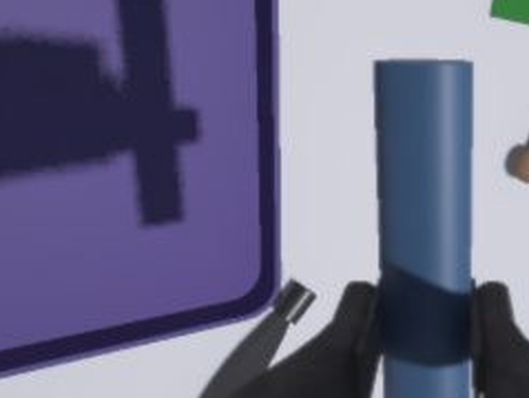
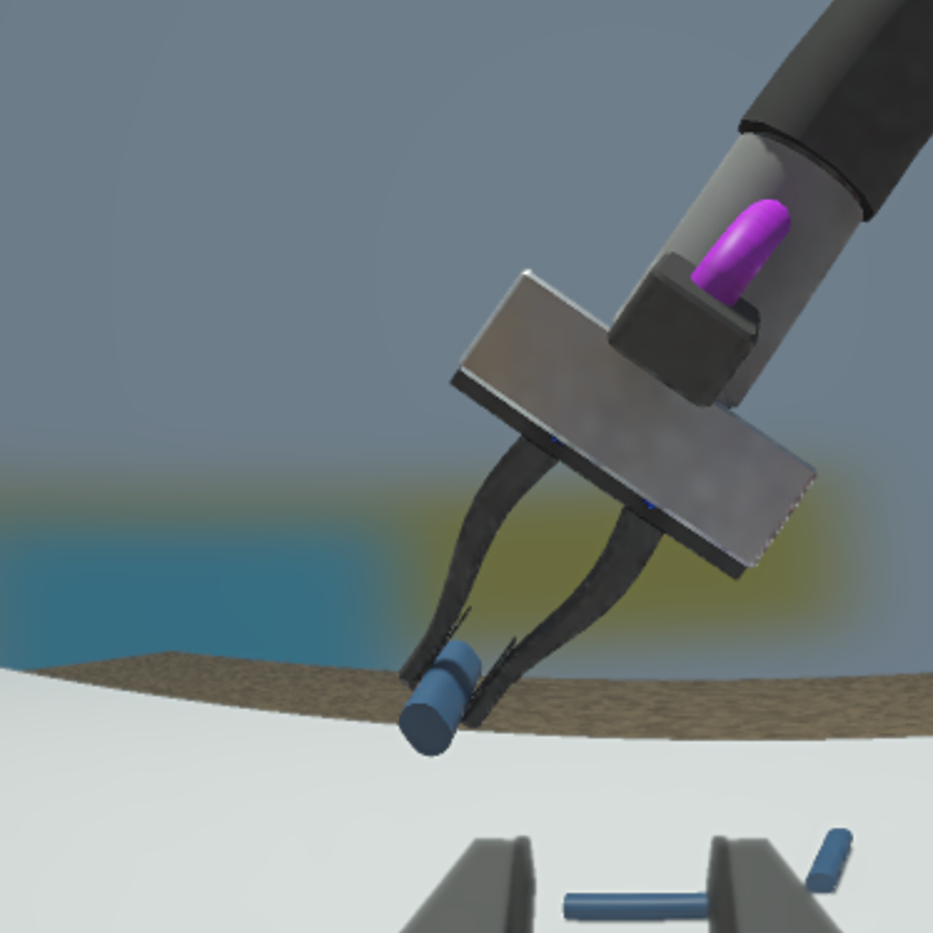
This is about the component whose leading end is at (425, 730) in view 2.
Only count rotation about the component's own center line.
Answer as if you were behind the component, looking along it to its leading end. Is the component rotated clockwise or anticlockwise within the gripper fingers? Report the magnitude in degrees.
Anticlockwise, 19°

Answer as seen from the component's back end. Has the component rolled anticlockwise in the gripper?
Yes

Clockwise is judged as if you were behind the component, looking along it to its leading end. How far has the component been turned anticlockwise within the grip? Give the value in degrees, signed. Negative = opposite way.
19
